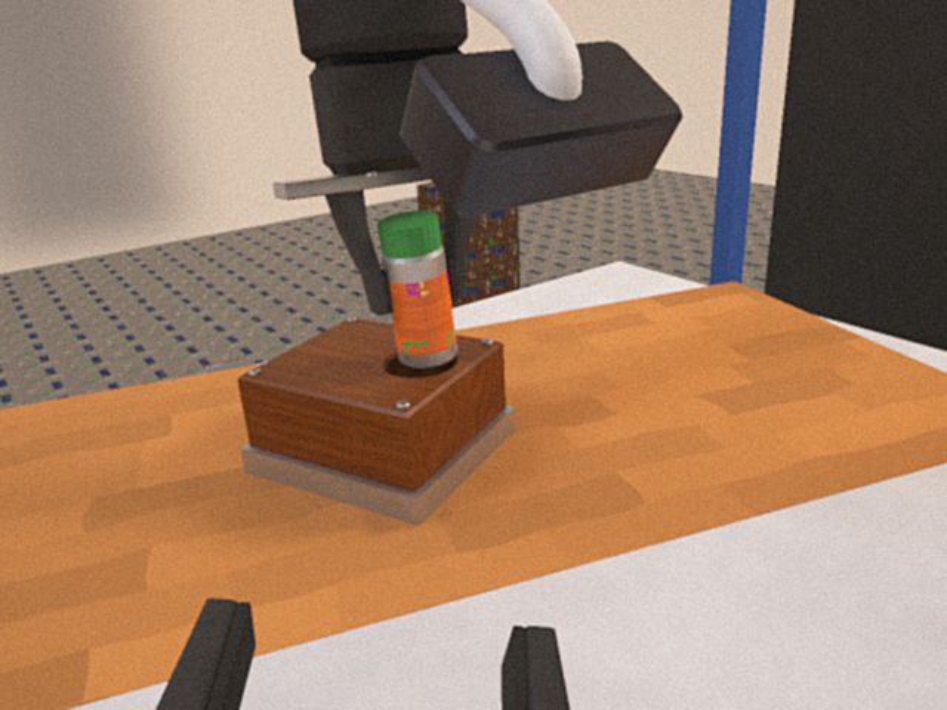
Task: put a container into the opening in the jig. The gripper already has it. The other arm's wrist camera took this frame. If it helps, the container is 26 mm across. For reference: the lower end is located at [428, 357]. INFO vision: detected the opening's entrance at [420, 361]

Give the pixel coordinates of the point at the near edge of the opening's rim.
[421, 376]

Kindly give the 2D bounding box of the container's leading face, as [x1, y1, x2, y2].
[404, 345, 453, 369]

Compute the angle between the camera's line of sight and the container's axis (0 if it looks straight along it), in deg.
63°

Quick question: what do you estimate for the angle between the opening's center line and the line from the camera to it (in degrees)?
67°

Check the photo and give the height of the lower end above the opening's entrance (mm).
1.2 mm

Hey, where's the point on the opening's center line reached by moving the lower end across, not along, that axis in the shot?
[419, 359]

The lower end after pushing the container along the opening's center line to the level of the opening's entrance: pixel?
[429, 359]

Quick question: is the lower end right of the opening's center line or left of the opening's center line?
right

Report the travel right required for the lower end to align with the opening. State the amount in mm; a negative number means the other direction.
-4.1

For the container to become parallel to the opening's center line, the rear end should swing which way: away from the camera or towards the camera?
away
